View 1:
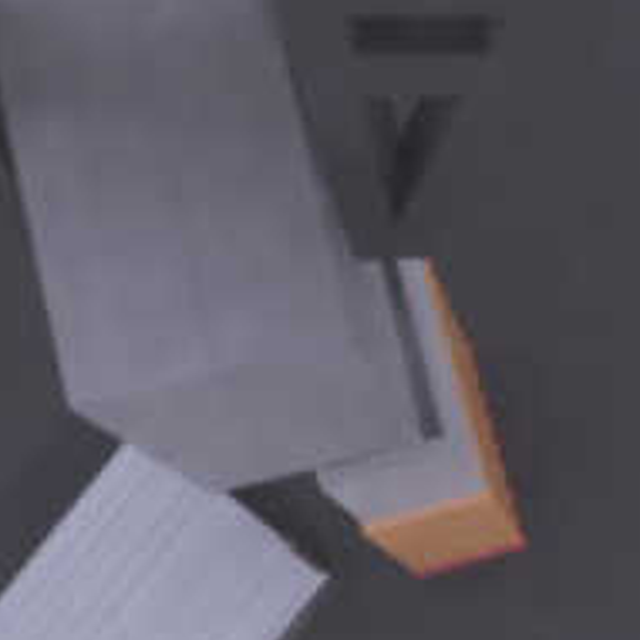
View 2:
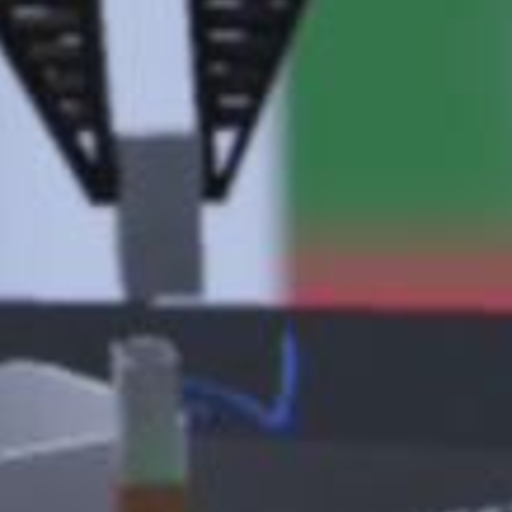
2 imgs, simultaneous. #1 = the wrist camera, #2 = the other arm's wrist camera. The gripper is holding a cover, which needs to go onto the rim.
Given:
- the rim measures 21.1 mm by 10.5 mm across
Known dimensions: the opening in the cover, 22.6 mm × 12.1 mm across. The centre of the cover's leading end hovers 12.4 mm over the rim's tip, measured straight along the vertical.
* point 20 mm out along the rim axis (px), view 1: [302, 264]
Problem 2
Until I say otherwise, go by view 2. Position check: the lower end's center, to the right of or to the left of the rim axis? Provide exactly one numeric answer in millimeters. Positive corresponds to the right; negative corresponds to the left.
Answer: 3.1
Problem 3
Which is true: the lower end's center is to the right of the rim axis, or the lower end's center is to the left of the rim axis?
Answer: right
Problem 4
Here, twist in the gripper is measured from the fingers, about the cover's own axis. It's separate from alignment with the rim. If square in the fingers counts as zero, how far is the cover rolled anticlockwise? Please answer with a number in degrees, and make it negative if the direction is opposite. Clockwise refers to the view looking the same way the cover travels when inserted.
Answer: 14
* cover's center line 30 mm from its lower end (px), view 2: [155, 131]
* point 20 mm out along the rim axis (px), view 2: [141, 248]
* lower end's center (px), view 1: [276, 289]
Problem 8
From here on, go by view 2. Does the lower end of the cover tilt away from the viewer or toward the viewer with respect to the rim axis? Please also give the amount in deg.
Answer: away, 1°
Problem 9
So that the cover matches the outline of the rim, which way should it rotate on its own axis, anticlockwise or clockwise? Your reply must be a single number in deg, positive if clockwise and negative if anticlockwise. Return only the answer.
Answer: -2
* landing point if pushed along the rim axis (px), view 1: [309, 330]
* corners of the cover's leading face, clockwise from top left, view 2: [116, 279], [189, 276], [204, 298], [124, 300]
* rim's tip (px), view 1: [352, 333]
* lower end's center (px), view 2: [158, 288]
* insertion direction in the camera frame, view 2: [0.03, 0.99, 0.12]
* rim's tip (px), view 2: [144, 351]
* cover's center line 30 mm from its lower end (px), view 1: [158, 139]
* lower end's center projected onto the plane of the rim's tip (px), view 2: [160, 351]
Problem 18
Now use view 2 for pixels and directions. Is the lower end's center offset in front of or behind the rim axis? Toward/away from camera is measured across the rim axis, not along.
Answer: in front
